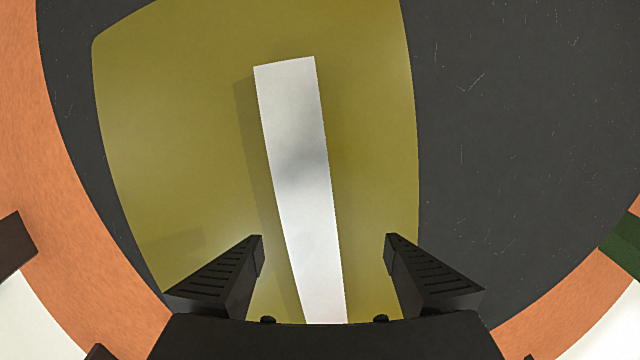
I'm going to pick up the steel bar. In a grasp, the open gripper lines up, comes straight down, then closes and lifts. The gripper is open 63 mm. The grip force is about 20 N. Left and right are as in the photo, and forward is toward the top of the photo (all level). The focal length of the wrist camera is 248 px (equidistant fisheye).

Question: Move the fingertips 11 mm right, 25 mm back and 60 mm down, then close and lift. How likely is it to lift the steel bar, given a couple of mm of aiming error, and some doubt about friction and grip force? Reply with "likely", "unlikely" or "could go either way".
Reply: unlikely
